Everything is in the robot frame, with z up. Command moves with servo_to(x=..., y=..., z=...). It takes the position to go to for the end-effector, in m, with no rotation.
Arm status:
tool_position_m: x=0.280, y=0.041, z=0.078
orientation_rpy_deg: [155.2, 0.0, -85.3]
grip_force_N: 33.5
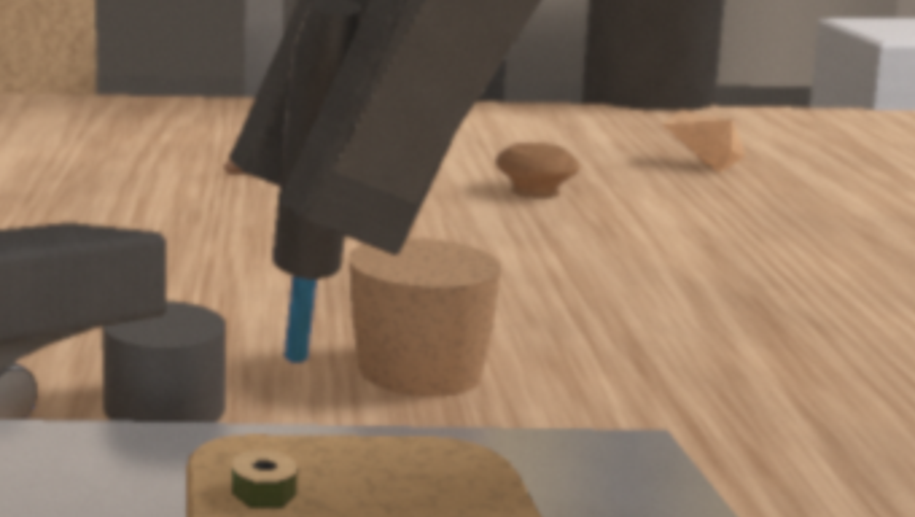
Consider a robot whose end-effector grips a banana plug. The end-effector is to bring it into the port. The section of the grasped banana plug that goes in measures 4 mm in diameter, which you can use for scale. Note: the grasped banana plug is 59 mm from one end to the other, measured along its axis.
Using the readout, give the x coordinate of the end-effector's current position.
0.280 m
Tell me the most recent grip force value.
33.5 N
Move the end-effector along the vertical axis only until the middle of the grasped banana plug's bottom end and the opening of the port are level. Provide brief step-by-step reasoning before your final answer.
Now at x=0.280, y=0.041, z=0.078
Move by x=0.000, y=0.000, z=-0.018
x: 0.280 + 0.000 = 0.280
y: 0.041 + 0.000 = 0.041
z: 0.078 - 0.018 = 0.060
=> servo_to(x=0.280, y=0.041, z=0.060)
